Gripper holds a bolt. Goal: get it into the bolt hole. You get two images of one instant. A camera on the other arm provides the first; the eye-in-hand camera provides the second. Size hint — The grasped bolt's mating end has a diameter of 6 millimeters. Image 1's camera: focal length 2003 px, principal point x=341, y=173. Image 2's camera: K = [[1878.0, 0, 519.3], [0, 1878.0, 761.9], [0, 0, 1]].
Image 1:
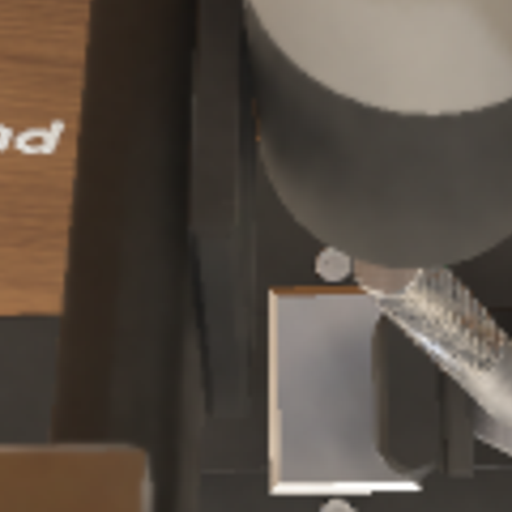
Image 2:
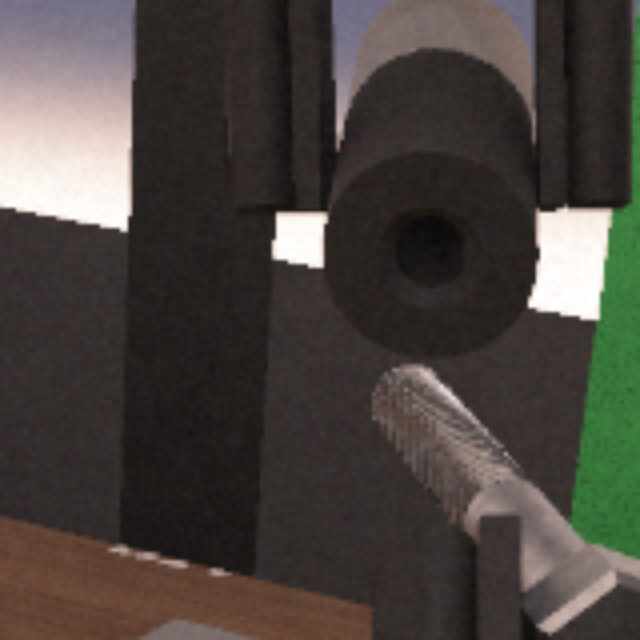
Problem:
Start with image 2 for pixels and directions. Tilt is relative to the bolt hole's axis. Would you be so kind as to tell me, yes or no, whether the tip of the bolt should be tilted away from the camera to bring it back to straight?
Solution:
No
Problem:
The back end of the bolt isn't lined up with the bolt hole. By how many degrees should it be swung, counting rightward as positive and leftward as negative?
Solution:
-19°
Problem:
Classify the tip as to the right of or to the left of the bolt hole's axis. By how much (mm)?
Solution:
Left, 0.8 mm
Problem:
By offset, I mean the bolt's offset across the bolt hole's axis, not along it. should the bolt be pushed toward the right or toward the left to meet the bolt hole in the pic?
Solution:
toward the right
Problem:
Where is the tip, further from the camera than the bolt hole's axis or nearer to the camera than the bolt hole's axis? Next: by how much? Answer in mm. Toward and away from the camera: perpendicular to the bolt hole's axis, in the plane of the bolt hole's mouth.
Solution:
Nearer, 0.7 mm
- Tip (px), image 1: x=388, y=259
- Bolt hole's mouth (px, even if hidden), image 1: x=410, y=123
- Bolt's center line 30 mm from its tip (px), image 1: x=495, y=373
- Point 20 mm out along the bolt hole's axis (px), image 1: x=401, y=219
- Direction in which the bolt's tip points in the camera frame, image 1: [-0.34, -0.37, -0.87]
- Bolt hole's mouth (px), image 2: x=430, y=259
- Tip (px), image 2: x=408, y=401
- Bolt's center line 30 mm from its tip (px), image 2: x=550, y=575
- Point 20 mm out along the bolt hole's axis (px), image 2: x=422, y=363
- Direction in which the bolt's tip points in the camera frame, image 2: [-0.34, -0.51, 0.79]
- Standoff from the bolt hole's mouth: 27.7 mm
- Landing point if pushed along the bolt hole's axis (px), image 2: x=421, y=250
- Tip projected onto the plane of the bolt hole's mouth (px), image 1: x=398, y=135
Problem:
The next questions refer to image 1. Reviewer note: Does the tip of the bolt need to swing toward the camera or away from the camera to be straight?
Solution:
The tip needs to swing 3° toward the camera.
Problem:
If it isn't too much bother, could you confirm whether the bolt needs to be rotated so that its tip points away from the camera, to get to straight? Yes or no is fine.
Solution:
No
